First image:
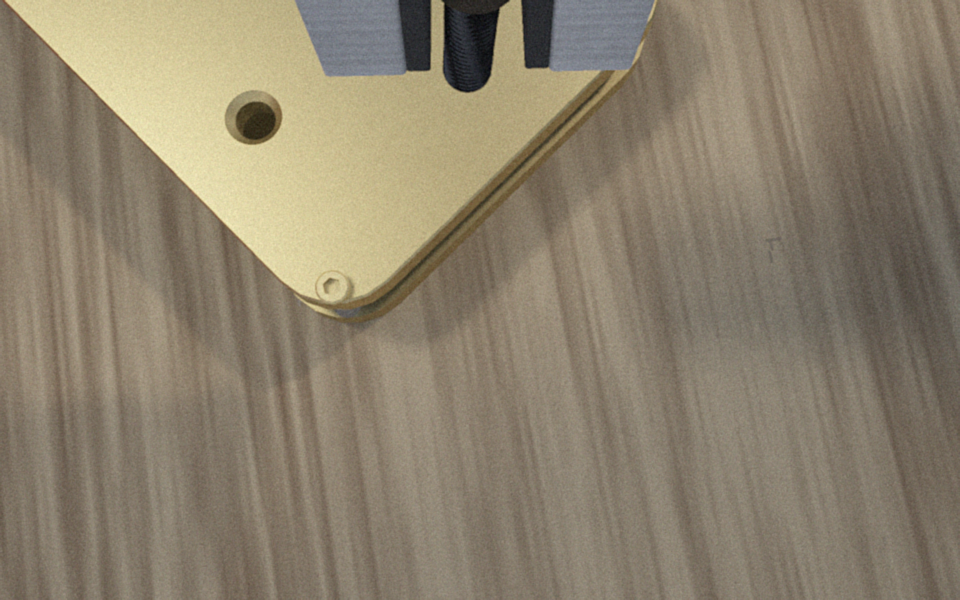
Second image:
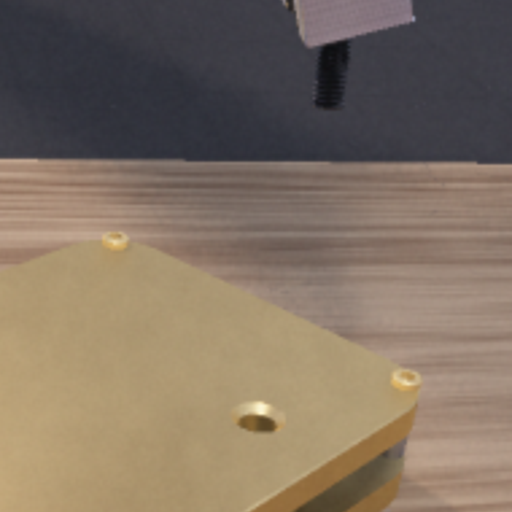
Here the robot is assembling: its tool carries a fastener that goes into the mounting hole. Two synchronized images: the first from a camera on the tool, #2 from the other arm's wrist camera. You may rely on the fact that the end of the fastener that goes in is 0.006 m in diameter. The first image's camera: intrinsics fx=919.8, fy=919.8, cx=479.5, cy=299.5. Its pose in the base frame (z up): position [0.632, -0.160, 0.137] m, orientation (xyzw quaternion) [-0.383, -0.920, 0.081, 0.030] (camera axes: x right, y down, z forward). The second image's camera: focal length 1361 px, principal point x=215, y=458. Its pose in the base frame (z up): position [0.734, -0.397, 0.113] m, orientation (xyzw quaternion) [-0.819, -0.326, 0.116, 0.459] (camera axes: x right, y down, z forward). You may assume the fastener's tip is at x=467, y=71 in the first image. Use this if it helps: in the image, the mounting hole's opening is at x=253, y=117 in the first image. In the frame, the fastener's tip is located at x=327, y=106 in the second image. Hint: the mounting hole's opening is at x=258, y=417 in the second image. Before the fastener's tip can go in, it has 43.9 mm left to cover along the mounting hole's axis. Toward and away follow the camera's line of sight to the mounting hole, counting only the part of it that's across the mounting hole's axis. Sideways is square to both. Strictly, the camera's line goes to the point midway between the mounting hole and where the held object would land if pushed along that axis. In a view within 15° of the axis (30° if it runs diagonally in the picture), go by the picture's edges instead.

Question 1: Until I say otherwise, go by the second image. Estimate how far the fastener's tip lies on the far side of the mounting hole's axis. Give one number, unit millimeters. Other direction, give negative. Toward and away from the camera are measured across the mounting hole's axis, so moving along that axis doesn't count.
39
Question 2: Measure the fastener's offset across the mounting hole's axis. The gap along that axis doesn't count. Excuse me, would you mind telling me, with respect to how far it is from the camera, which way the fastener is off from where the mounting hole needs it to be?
Too far from the camera
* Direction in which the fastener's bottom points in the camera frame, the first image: [-0.05, 0.20, 0.98]
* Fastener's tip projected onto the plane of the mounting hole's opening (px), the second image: x=293, y=319
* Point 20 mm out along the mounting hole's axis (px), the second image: x=273, y=316
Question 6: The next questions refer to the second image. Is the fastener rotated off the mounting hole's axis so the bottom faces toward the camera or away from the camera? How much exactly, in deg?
3 degrees toward
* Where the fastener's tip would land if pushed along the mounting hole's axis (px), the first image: x=472, y=180
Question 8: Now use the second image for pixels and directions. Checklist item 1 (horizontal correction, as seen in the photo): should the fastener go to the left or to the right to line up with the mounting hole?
Left
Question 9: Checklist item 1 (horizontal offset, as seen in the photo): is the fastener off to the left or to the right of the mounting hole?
Right
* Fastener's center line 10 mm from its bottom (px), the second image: x=333, y=50
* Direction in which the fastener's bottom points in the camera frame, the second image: [-0.07, 0.86, 0.51]
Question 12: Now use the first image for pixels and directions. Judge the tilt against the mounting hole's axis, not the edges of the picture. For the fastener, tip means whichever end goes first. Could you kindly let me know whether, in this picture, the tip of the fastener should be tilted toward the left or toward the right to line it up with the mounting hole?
The tip should be tilted toward the right.
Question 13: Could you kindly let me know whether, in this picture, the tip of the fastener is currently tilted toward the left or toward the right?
The tip is tilted toward the left.
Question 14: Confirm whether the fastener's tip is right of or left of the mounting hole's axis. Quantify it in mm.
30 mm right
